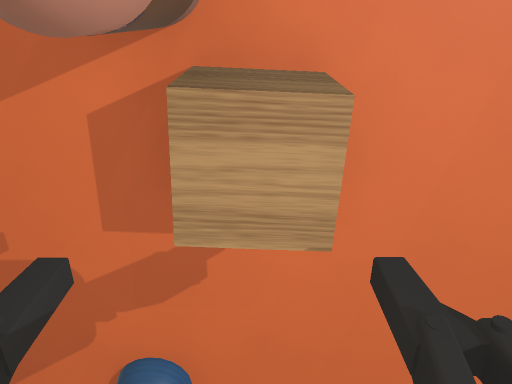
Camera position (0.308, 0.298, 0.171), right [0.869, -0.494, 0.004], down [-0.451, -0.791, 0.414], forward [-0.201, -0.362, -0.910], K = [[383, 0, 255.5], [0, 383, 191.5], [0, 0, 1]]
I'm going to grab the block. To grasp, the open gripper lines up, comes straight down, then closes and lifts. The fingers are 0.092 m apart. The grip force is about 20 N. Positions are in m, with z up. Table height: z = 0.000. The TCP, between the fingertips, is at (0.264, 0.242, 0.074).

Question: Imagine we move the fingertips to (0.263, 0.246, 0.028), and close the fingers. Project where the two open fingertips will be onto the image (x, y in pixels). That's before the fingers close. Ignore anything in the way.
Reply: (110, 196) and (334, 196)

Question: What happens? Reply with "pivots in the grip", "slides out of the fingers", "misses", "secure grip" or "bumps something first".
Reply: secure grip
